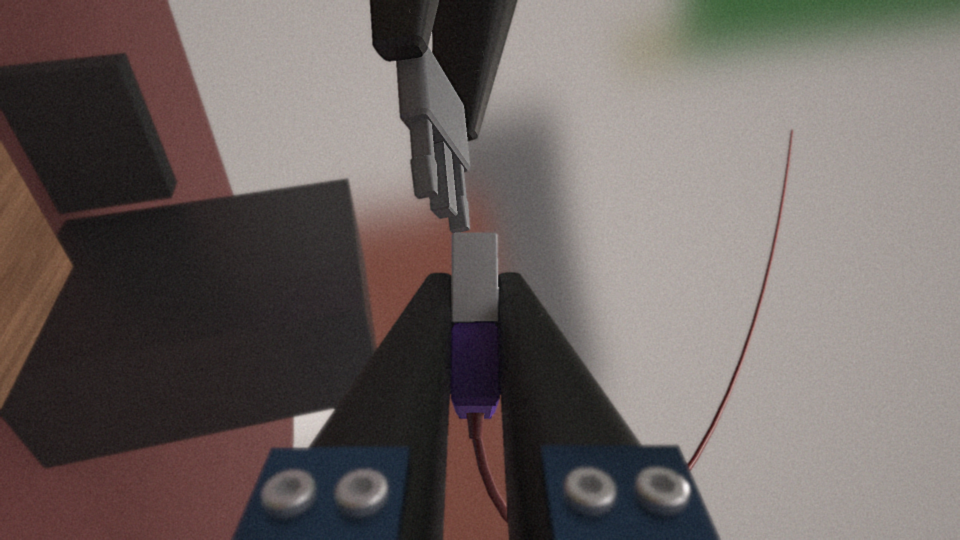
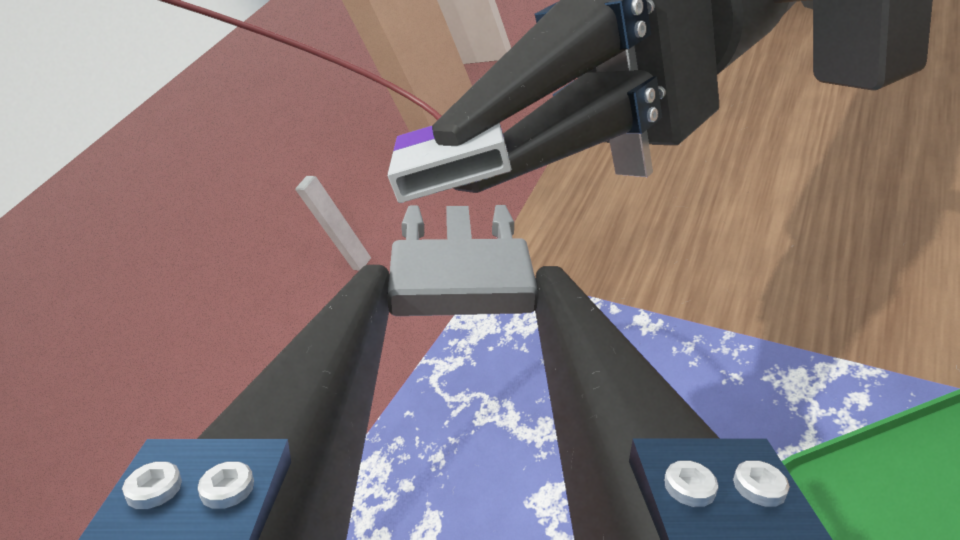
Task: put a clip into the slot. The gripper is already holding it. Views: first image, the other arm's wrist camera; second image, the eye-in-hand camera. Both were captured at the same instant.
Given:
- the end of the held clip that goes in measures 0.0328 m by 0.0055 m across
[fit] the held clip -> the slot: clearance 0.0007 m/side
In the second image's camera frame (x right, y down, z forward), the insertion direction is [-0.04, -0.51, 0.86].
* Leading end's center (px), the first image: [444, 213]
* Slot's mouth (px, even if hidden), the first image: [474, 259]
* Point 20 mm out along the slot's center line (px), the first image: [474, 190]
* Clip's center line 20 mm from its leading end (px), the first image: [438, 148]
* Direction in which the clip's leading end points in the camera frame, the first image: [0.10, 0.94, -0.31]
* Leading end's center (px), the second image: [457, 213]
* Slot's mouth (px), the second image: [449, 173]
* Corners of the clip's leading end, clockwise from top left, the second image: [407, 205], [506, 204], [505, 220], [408, 221]
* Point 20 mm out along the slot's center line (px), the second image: [449, 198]
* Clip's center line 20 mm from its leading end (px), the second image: [459, 249]
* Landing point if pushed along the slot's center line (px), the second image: [456, 195]
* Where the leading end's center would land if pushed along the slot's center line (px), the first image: [443, 259]
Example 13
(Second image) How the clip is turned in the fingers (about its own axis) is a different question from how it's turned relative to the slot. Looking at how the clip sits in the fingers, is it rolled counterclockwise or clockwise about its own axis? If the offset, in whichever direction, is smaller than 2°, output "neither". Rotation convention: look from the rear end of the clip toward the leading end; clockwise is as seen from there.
neither
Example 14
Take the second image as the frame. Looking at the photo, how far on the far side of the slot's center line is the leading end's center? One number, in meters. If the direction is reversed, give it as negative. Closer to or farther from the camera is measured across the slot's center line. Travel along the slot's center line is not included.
0.0078
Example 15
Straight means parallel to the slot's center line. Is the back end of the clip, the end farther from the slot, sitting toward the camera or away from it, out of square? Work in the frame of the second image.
Away from it
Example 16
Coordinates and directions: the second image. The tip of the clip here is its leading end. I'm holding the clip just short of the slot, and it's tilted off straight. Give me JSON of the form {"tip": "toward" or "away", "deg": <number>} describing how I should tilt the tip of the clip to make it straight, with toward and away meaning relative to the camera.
{"tip": "away", "deg": 5.1}
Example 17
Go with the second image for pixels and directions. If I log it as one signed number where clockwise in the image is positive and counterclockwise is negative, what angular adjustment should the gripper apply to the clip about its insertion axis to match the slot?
-17.4°
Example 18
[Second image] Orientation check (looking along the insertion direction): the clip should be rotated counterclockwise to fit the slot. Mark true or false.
True
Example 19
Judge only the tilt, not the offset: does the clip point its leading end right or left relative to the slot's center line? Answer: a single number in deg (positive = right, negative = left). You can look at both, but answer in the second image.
-1.4
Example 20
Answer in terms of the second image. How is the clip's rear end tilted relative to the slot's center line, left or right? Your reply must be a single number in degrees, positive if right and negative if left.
1.4
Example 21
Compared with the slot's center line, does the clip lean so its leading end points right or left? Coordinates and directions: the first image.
Right
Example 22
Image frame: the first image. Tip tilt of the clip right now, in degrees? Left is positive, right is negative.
-5.3°
